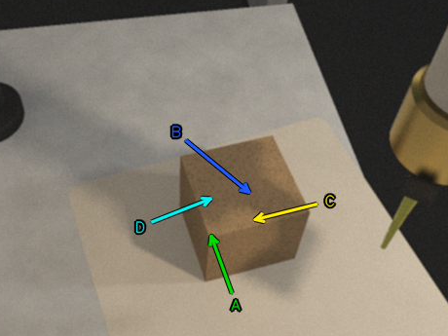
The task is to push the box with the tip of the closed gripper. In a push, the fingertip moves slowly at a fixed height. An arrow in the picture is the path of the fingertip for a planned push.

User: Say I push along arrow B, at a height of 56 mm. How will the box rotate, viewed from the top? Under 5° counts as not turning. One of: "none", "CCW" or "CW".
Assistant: CW
